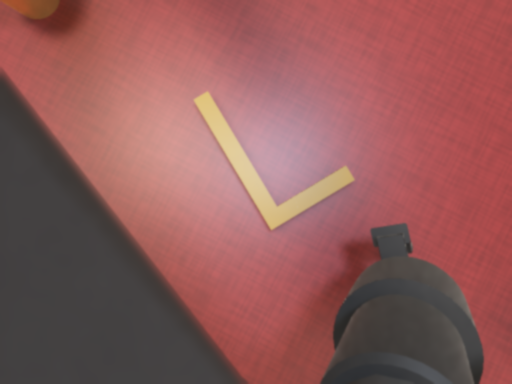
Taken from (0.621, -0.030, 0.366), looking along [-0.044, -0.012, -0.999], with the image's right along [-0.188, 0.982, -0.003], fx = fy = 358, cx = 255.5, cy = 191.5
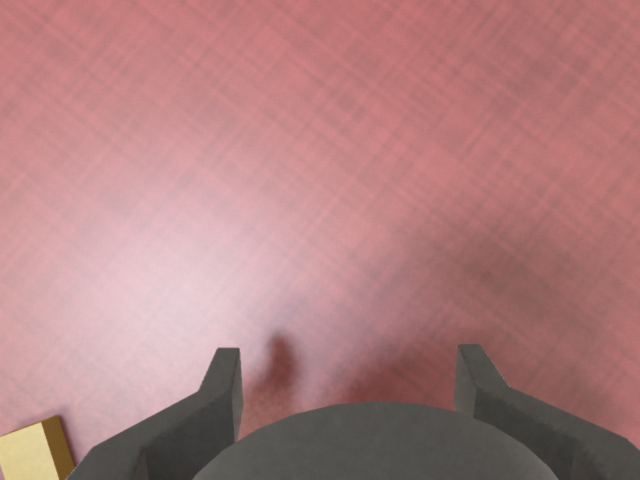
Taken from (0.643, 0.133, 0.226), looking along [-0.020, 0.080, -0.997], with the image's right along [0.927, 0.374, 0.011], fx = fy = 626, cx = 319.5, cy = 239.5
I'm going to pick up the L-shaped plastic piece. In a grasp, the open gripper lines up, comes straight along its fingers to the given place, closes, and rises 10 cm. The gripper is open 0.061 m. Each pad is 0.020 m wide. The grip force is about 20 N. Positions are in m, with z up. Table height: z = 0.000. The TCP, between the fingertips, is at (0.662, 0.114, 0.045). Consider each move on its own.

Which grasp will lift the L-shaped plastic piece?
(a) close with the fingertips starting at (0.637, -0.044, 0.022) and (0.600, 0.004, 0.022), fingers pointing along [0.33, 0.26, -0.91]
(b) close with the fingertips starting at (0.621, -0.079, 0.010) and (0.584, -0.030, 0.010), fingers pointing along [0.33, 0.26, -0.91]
(b)
